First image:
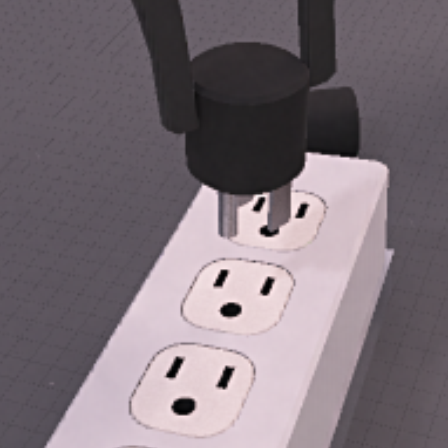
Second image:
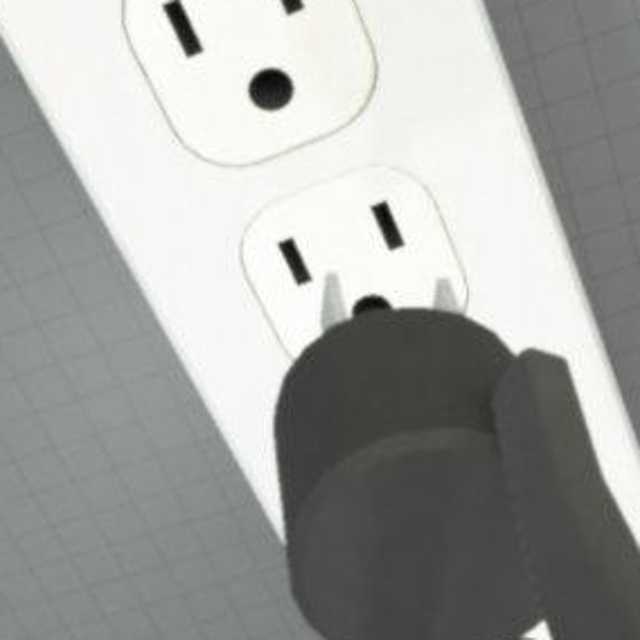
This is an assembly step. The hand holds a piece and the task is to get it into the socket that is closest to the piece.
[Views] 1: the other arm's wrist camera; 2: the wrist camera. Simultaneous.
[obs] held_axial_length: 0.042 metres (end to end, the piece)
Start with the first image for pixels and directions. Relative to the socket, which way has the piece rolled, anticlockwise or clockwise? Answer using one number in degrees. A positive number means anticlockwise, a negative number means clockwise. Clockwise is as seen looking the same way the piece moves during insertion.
-28
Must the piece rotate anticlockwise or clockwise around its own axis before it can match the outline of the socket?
Anticlockwise
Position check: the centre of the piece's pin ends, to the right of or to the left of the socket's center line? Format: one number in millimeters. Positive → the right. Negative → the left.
3.4
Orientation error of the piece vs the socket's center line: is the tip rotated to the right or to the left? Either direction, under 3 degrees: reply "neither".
Left
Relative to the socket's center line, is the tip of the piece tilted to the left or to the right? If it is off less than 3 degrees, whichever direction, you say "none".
Left
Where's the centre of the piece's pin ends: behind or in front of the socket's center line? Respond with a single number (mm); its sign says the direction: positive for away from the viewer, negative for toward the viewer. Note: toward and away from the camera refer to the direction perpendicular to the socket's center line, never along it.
2.1
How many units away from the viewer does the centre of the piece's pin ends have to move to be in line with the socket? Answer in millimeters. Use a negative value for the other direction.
-2.1
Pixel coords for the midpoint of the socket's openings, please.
[238, 295]
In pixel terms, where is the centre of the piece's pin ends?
[245, 223]
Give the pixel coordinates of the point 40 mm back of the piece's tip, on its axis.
[246, 77]
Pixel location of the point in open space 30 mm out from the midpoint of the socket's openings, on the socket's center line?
[229, 200]
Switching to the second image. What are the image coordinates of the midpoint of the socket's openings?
[355, 276]
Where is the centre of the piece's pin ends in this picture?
[377, 337]
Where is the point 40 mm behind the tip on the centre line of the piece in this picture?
[433, 548]
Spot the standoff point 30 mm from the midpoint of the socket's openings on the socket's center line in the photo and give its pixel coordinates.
[374, 408]
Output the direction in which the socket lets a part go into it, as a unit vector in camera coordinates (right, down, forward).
[-0.02, -0.57, 0.82]
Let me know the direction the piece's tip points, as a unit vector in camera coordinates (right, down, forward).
[-0.06, -0.53, 0.85]
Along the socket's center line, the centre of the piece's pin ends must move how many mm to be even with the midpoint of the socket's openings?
21.0 mm
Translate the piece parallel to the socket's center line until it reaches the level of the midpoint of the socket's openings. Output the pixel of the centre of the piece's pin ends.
[364, 250]
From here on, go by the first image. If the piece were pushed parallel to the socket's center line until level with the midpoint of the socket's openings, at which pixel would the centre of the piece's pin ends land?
[250, 288]
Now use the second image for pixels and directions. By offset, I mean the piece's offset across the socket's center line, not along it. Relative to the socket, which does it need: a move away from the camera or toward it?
away
